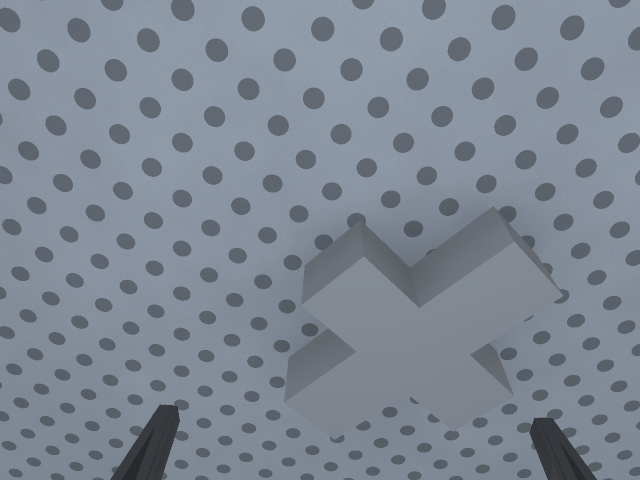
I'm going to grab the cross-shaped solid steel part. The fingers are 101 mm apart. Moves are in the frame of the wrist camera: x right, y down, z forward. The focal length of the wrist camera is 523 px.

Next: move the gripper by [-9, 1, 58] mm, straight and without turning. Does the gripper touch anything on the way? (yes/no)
yes

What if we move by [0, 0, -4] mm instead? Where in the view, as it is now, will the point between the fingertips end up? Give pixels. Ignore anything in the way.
[355, 423]
